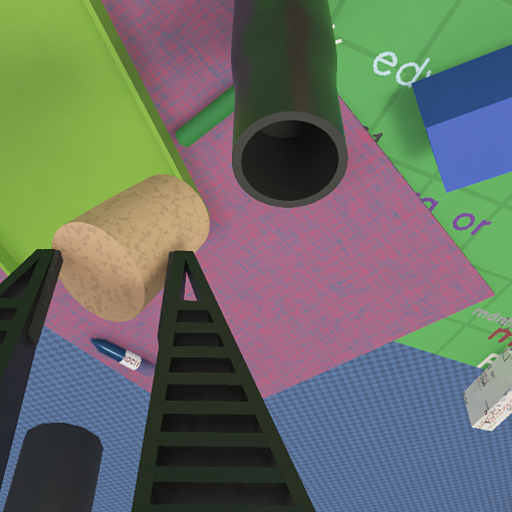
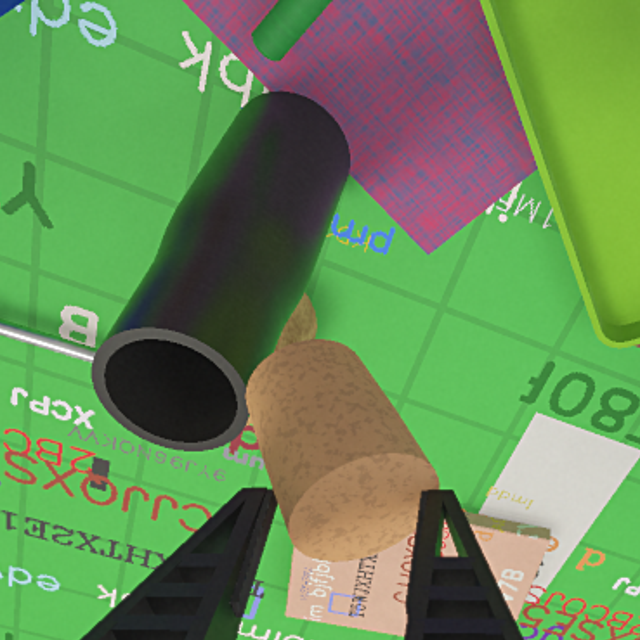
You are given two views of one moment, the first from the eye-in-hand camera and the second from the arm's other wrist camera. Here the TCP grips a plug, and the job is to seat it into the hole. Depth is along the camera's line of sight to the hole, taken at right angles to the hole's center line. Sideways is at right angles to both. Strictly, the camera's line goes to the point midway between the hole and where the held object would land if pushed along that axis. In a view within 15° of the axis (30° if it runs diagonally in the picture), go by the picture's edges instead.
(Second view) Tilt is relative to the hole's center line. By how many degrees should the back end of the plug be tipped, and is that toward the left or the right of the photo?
28°, toward the left.
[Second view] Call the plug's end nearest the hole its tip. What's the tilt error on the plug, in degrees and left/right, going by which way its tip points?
28° left
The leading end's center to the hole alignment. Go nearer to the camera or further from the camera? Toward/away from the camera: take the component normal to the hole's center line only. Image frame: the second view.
Further
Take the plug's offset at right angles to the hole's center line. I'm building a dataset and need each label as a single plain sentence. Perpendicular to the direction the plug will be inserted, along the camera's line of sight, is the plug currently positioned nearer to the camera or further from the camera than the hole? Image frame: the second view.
It is positioned nearer to the camera.
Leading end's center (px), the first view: [172, 213]
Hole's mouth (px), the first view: [289, 162]
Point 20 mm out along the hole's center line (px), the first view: [292, 206]
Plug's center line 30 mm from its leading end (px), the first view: [108, 264]
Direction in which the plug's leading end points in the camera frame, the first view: [0.46, -0.51, 0.73]
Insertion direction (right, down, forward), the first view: [0.01, -0.71, 0.71]
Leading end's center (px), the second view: [306, 387]
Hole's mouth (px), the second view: [171, 393]
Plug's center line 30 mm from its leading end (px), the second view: [358, 492]
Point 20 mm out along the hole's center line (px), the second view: [142, 452]
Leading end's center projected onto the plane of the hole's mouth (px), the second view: [316, 356]
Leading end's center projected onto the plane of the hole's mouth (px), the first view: [176, 189]
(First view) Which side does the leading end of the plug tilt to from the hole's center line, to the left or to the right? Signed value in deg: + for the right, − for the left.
+28
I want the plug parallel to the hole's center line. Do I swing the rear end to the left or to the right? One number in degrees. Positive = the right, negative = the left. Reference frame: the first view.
+28
